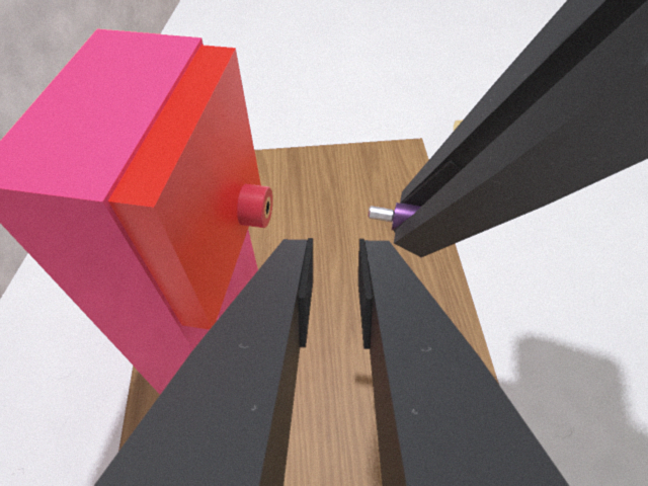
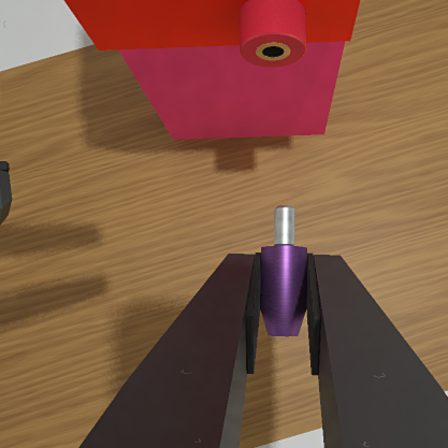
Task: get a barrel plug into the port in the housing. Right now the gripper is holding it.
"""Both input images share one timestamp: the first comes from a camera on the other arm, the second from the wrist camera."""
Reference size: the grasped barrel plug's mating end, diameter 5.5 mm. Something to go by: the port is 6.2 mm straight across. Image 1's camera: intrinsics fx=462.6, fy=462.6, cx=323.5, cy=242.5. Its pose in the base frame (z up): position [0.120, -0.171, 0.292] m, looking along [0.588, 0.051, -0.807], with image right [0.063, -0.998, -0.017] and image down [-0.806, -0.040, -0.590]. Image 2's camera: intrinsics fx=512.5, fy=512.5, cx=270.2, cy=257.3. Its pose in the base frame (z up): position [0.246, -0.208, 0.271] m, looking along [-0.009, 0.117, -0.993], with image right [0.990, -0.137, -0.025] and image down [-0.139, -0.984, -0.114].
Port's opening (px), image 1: (267, 207)
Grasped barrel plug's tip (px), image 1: (368, 211)
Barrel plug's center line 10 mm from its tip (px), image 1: (391, 215)
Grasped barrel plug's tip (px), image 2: (284, 206)
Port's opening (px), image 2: (273, 51)
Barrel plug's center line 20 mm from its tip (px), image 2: (283, 282)
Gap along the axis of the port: 44.9 mm
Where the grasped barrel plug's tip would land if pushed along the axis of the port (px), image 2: (280, 45)
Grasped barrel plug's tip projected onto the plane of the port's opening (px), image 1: (268, 199)

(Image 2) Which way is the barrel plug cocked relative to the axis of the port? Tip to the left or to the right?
Right

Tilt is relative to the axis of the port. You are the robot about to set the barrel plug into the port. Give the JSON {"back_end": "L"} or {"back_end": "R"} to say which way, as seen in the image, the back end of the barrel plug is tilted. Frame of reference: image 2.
{"back_end": "L"}

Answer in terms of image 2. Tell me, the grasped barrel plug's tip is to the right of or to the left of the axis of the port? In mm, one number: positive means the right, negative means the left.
+2.0

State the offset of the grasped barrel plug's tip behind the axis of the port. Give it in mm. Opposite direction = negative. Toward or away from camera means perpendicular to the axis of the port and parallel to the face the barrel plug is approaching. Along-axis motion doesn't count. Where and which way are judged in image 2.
-3.3

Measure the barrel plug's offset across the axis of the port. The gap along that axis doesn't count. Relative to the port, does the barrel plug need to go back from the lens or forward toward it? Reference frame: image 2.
Back from the lens, 3.3 mm.
